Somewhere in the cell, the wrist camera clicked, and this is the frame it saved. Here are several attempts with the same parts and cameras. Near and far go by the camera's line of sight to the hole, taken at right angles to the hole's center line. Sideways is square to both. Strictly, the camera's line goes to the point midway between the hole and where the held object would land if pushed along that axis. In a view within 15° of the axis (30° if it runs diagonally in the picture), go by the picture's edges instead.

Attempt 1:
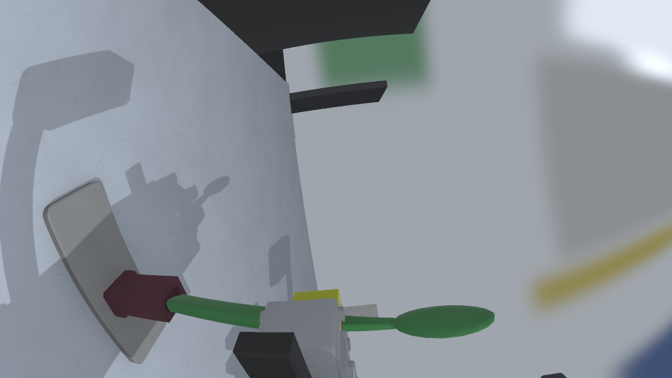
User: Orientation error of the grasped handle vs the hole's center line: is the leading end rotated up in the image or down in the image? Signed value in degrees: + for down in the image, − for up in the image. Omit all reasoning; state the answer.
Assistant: -5.7

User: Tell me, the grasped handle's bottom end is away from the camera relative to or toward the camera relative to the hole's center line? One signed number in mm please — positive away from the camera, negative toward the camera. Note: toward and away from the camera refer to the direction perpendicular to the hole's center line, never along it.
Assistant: -1.3

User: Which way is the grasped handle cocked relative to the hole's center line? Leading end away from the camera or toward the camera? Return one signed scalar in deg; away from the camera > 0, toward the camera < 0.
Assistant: 3.0
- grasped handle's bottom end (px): (172, 301)
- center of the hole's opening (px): (172, 298)
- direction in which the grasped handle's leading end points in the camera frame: [-0.99, 0.05, 0.16]

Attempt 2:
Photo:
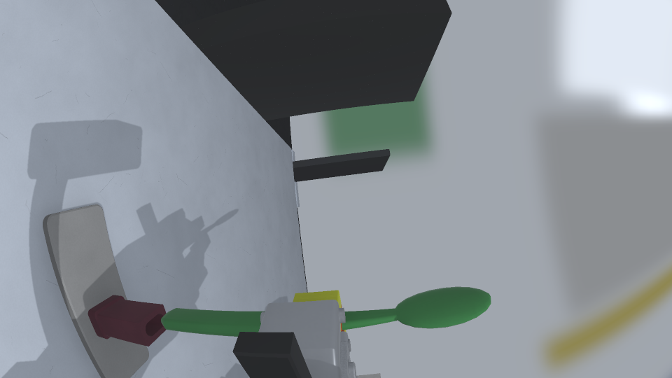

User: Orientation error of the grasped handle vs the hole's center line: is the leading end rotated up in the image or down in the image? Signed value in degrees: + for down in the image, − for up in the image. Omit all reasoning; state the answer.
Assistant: 0.0

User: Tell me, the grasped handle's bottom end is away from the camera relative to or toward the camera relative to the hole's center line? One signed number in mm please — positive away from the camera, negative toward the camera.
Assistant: -2.8

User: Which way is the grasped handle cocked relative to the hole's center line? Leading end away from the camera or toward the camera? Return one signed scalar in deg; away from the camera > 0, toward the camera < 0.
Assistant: -0.1
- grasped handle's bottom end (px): (166, 317)
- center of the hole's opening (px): (155, 324)
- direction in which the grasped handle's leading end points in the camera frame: [-0.99, 0.12, 0.06]

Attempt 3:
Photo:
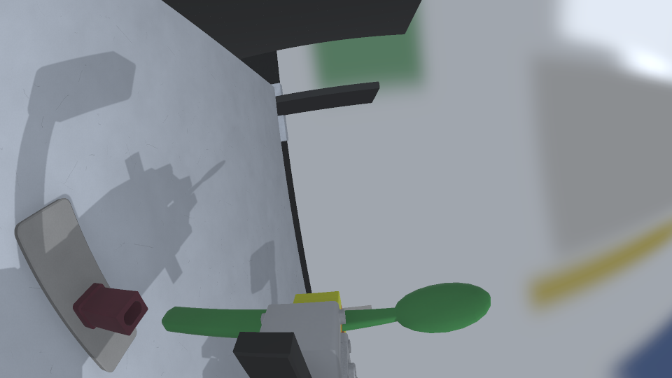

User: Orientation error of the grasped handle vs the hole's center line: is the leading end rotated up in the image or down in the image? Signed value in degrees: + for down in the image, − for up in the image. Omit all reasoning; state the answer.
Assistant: 0.0

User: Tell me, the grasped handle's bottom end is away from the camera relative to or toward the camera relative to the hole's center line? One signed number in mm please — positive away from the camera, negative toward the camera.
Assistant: 0.0

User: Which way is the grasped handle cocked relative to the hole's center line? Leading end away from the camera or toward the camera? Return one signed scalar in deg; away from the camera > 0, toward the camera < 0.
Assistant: 0.0
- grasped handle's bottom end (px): (166, 317)
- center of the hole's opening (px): (133, 313)
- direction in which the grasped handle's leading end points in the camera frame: [-0.99, 0.12, 0.06]

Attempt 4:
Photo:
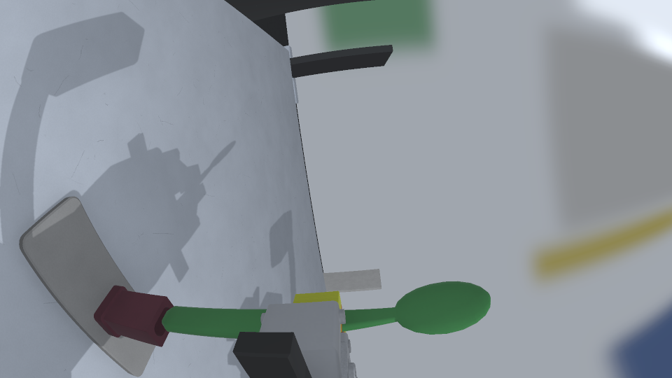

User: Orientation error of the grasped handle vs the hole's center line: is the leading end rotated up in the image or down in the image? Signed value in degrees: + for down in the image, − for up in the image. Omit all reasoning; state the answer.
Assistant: 2.3

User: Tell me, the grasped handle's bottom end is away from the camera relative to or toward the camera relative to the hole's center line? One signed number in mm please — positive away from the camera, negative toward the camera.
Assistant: 1.5

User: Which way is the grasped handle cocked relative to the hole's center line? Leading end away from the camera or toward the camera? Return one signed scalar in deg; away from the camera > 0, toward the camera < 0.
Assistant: -1.7
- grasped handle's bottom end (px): (166, 317)
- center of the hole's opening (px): (163, 321)
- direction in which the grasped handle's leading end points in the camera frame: [-0.99, 0.12, 0.06]

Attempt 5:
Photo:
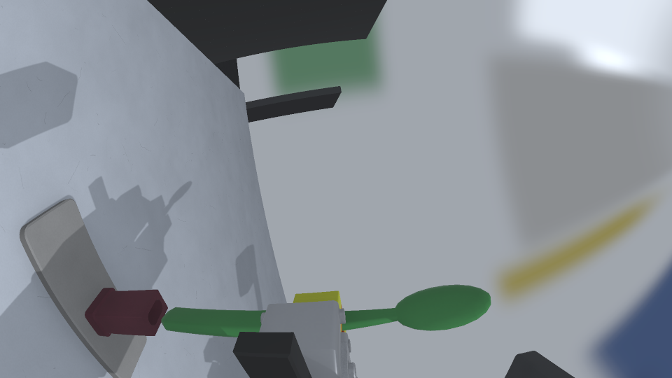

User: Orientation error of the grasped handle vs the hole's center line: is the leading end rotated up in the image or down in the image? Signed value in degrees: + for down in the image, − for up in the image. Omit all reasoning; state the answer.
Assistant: -5.8

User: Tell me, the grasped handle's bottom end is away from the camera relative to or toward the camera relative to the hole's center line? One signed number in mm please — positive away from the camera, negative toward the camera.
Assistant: -3.7

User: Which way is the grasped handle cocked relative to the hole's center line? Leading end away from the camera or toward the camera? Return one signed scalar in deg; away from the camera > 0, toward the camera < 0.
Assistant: 6.3
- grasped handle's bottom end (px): (166, 317)
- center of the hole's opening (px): (155, 312)
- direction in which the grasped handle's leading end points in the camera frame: [-0.99, 0.12, 0.06]

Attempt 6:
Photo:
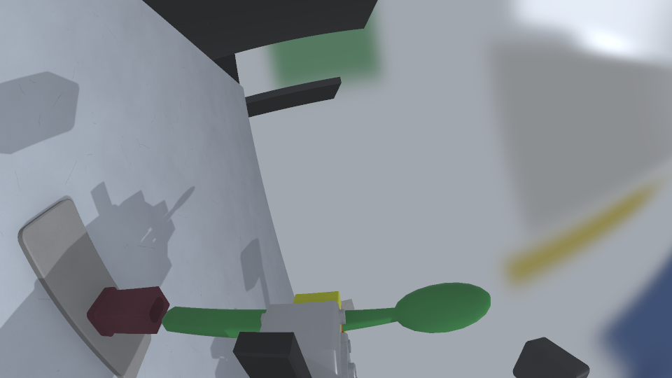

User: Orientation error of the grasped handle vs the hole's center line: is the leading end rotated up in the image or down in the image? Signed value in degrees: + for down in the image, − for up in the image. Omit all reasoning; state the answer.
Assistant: -7.3

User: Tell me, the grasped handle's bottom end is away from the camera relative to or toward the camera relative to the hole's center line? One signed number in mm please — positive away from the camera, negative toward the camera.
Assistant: -1.8

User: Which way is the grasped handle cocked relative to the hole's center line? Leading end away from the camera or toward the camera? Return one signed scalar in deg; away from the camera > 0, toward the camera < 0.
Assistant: 4.6
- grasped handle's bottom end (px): (166, 317)
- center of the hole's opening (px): (157, 309)
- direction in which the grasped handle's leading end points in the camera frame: [-0.99, 0.12, 0.06]

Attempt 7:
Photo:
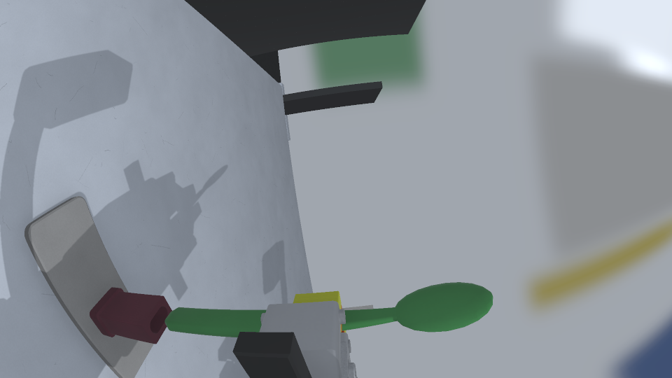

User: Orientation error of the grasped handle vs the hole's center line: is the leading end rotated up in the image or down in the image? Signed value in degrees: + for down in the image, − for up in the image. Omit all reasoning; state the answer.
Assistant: 0.0

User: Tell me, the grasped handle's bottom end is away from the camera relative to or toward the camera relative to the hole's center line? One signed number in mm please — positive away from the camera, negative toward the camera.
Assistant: 3.3

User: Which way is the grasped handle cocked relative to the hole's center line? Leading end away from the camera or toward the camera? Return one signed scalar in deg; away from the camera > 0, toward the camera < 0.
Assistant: 2.3
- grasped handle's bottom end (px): (169, 318)
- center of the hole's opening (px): (159, 319)
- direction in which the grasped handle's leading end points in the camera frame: [-0.99, 0.14, 0.09]

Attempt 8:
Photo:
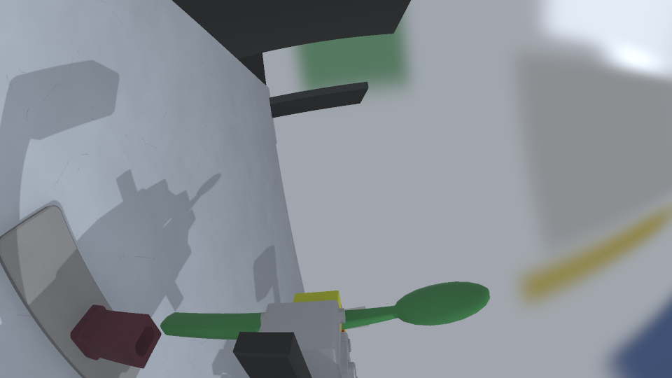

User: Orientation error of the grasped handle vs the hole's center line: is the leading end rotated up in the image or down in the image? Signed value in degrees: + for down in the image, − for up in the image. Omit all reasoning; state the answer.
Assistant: -0.8

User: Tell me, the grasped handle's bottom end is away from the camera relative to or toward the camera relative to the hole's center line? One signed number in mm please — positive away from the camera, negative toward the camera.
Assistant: 14.0

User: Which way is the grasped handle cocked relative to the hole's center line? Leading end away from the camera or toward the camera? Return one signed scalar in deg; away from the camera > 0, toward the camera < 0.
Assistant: 0.9
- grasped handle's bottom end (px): (165, 323)
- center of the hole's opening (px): (145, 341)
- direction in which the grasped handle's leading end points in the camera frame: [-0.99, 0.15, 0.03]
